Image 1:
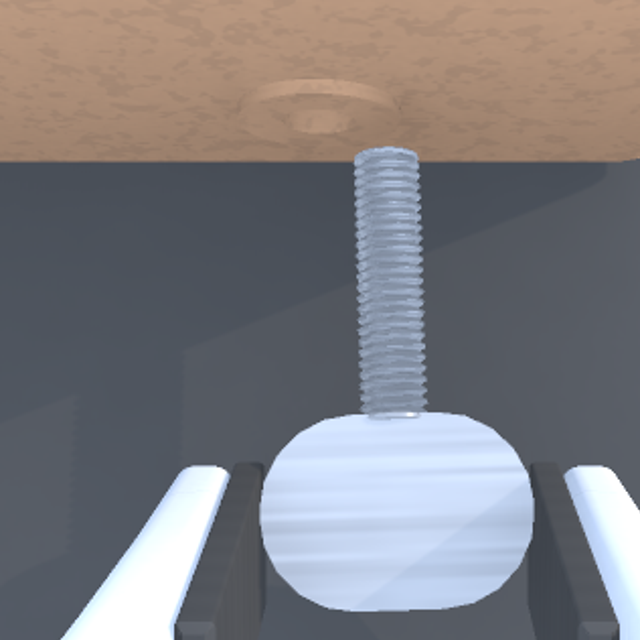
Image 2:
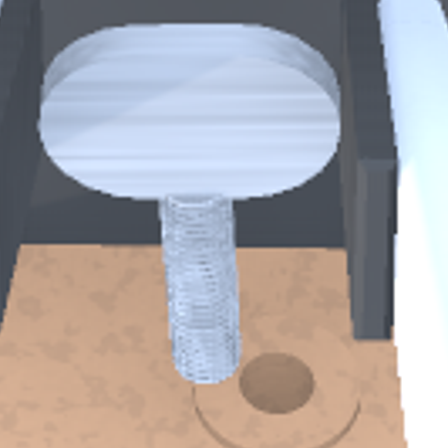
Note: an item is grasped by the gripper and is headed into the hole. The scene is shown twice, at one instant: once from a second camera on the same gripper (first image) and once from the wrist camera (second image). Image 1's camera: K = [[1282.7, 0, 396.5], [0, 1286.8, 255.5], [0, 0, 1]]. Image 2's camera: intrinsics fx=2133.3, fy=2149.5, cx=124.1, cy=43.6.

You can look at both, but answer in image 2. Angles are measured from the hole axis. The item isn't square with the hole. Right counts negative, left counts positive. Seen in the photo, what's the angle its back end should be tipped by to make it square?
-2°

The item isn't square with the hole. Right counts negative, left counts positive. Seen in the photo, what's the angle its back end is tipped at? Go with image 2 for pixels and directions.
2°

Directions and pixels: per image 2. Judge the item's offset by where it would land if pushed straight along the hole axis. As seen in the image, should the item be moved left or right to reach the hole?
Right

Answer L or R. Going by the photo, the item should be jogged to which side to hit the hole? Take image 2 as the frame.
R
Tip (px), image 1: (386, 156)
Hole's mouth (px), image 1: (319, 121)
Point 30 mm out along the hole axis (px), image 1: (313, 531)
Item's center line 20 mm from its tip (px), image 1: (394, 425)
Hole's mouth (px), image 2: (276, 383)
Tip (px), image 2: (206, 357)
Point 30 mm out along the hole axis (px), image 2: (282, 96)
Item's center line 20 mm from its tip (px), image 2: (194, 174)
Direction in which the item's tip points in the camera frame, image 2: [0.07, 0.70, 0.72]
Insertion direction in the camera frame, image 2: [0.04, 0.71, 0.71]
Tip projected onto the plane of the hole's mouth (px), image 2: (207, 379)
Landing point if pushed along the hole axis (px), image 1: (386, 122)

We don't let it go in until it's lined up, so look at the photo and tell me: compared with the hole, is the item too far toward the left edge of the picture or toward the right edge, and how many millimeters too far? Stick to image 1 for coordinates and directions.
Toward the right edge, 5 mm

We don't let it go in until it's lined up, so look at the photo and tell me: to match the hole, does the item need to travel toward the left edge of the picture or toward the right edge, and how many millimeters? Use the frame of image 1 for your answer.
Toward the left edge, 5 mm

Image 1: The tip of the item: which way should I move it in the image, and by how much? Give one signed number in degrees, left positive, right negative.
-2°

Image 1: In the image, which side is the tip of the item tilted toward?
Left
